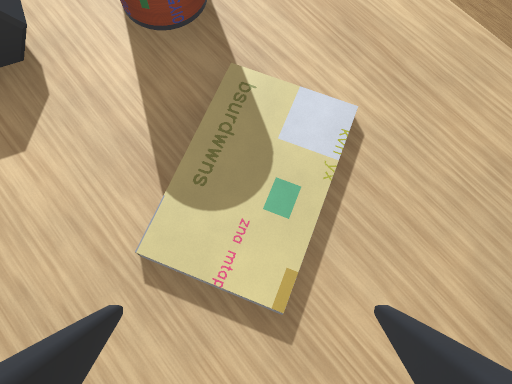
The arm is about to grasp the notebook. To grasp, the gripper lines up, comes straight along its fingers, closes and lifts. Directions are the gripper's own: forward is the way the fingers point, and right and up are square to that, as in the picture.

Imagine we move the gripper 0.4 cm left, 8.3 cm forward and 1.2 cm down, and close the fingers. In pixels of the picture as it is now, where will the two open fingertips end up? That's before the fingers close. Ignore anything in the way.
(160, 277) and (322, 277)

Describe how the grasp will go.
It slips out as the fingers close.

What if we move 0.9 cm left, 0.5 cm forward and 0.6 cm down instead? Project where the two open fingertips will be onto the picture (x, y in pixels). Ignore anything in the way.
(102, 321) and (345, 320)

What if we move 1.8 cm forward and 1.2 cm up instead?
(136, 266) and (361, 266)

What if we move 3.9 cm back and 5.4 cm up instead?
(72, 165) and (424, 167)

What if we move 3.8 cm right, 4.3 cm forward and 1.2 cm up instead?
(231, 252) and (427, 252)

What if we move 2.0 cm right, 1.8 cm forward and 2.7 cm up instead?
(183, 230) and (410, 231)

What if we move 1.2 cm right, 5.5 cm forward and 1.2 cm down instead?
(180, 292) and (364, 292)
